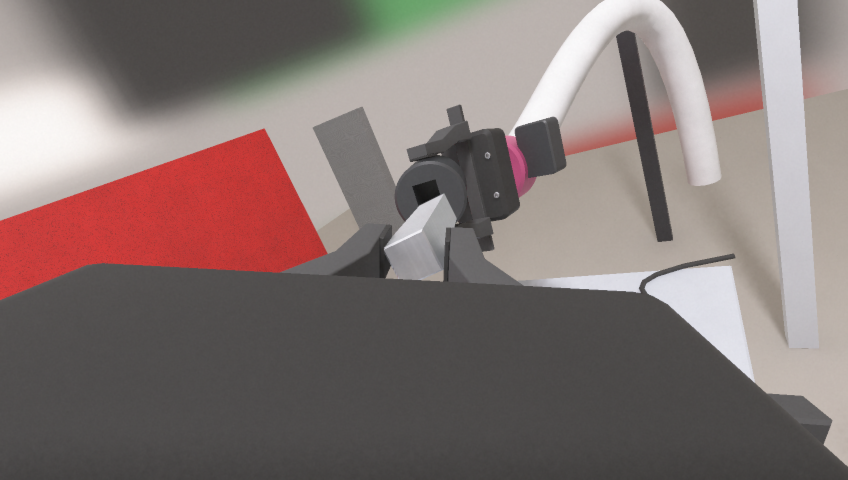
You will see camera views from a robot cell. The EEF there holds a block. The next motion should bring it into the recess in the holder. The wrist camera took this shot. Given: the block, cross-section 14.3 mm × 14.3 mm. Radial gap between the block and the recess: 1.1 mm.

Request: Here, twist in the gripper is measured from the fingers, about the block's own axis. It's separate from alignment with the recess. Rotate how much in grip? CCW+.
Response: -29°

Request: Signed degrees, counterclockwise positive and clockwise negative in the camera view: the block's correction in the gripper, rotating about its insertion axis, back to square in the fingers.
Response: -29°

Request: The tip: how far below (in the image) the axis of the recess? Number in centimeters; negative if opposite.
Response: -0.28

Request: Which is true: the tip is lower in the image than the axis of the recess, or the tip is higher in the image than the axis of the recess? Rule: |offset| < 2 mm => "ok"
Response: higher

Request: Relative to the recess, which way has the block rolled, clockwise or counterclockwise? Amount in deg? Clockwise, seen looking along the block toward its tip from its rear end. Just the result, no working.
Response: counterclockwise, 10°

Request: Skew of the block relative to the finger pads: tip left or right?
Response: right

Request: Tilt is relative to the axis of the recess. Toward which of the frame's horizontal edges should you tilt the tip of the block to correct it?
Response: Toward the top edge

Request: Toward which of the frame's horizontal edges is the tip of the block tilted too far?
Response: Toward the bottom edge

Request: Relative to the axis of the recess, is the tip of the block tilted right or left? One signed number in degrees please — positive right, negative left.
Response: 2

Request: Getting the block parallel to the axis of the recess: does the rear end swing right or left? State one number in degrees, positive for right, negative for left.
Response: 2

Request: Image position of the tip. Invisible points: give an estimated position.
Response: (438, 211)

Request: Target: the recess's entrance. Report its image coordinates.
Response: (427, 194)

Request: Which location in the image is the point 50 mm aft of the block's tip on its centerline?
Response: (427, 232)

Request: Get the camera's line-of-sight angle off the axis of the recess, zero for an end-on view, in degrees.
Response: 11°

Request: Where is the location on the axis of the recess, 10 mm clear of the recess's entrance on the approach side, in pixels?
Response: (426, 197)

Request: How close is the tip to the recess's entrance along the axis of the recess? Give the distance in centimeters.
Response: Hard to tell when looking along the axis: about 5.40 to 8.30 cm. A look from the side would help.

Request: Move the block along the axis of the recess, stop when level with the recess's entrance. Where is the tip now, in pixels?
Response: (444, 190)

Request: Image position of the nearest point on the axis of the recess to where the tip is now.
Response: (416, 216)
